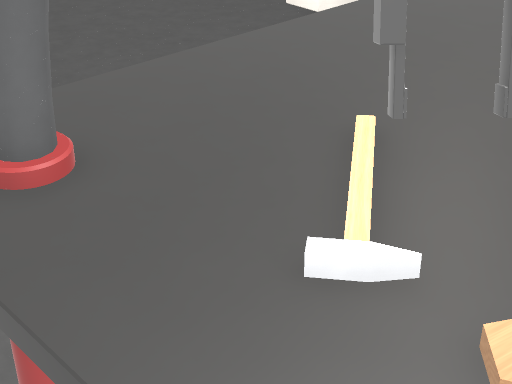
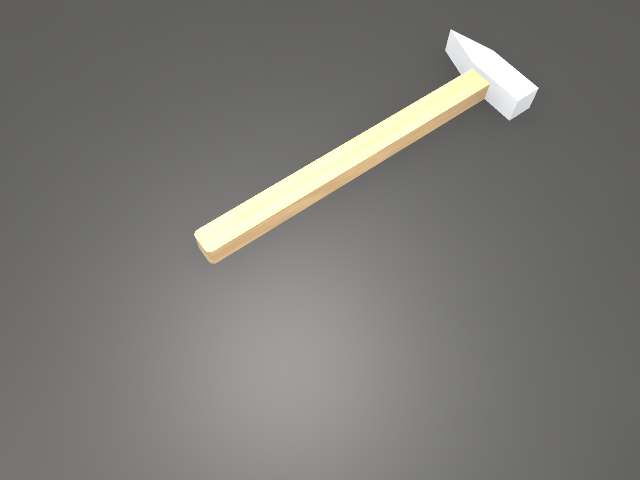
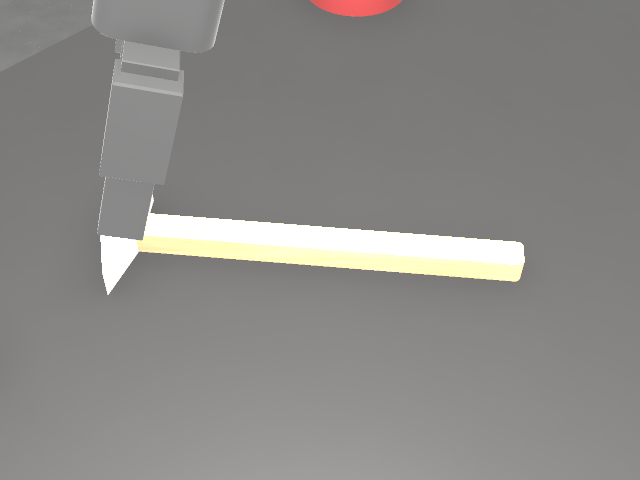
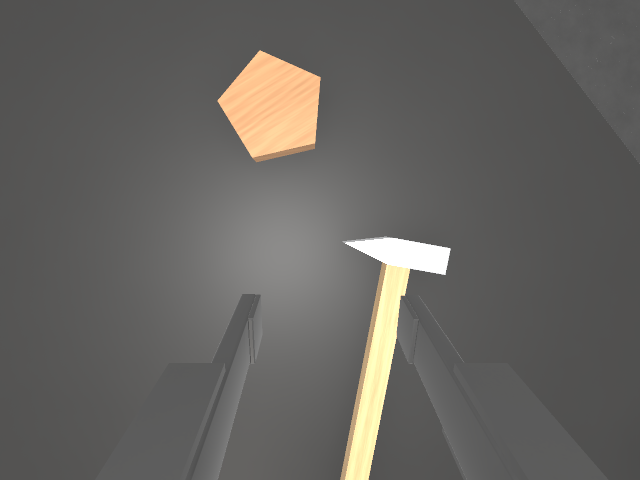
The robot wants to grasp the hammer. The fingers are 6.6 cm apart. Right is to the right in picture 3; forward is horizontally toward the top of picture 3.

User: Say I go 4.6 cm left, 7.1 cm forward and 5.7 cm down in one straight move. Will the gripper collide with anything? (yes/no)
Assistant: no
